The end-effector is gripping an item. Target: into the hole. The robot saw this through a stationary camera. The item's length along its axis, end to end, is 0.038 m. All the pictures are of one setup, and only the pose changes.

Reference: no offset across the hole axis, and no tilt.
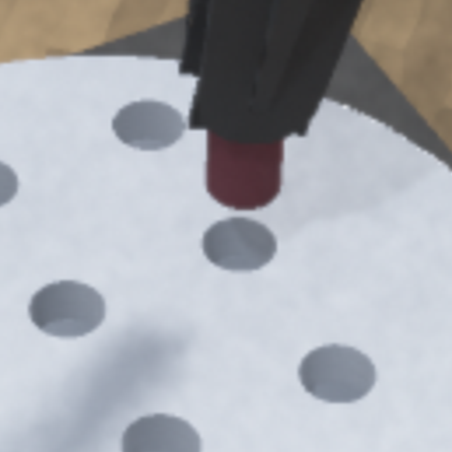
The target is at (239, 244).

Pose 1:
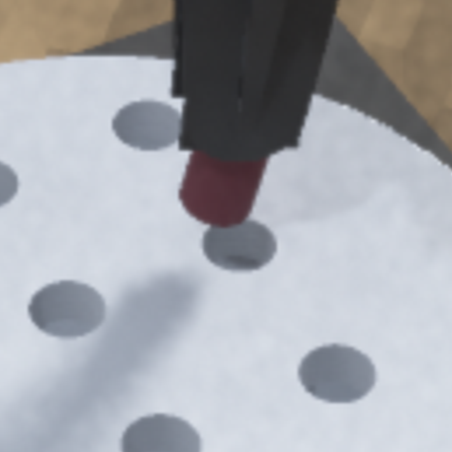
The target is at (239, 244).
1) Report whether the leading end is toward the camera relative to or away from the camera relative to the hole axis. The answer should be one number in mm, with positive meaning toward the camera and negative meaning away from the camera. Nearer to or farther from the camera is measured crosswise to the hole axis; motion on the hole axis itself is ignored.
-1.4
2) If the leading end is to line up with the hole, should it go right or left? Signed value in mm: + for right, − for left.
4.9
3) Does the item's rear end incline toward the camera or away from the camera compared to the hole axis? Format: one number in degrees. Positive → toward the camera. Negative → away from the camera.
-1

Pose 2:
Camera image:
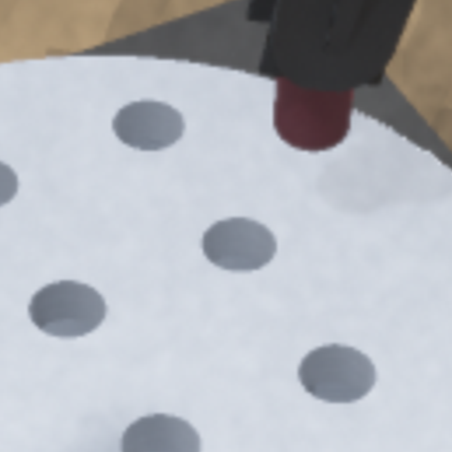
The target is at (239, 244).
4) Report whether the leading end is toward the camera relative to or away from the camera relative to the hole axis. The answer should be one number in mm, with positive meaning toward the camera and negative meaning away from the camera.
-2.5
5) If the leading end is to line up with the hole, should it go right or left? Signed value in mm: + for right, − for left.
-11.4
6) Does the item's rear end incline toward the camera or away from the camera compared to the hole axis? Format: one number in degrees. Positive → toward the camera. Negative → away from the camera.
6

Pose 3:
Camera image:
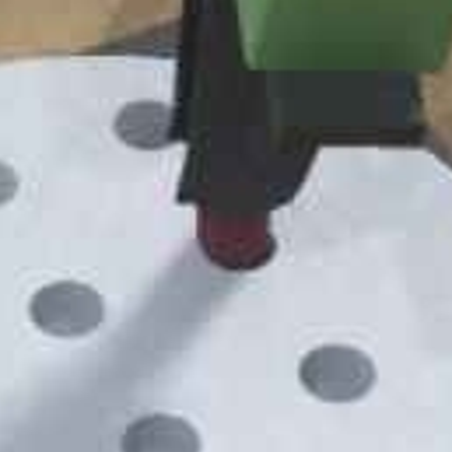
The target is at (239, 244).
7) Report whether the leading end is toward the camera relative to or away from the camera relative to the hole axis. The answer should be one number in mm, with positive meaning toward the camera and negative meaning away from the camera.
-1.2
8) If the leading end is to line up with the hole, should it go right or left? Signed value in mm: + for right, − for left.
1.3
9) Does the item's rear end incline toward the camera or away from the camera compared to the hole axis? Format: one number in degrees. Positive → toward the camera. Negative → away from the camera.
9

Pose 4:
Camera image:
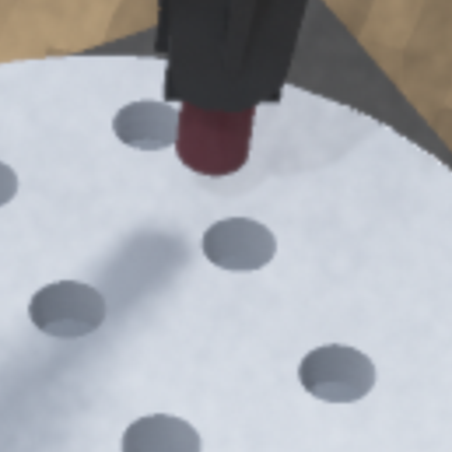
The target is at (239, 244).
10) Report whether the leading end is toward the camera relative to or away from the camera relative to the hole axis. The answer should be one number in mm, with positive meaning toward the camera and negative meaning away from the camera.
-14.1
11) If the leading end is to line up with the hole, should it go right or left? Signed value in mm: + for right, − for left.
6.0
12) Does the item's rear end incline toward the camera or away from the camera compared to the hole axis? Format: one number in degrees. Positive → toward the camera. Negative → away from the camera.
1

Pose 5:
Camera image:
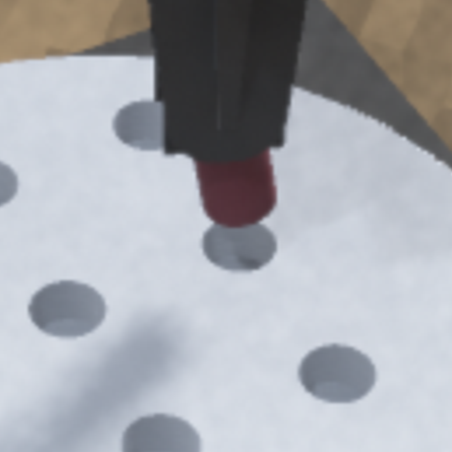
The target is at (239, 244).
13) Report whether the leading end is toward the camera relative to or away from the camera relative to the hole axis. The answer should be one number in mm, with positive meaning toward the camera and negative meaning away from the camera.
2.0
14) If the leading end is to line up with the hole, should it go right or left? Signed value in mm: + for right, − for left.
0.3
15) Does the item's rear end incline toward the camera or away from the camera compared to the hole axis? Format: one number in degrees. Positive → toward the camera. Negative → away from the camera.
1

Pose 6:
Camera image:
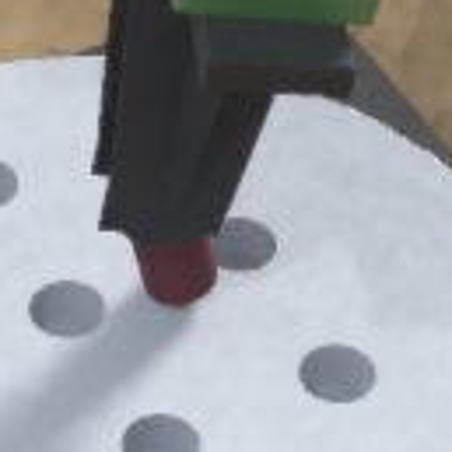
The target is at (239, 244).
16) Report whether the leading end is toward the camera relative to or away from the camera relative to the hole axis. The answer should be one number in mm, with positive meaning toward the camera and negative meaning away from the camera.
11.8
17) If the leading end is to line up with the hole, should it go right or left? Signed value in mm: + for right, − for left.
10.4
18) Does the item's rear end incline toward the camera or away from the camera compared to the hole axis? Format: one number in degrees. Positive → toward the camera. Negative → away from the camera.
1

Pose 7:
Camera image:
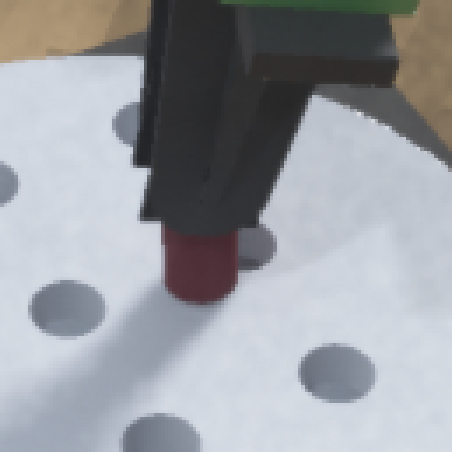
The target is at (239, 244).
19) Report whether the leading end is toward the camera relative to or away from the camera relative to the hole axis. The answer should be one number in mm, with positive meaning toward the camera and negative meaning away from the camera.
10.5
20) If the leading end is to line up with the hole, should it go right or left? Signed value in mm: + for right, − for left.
6.8
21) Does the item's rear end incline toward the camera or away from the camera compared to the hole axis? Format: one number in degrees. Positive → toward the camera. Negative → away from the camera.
-3
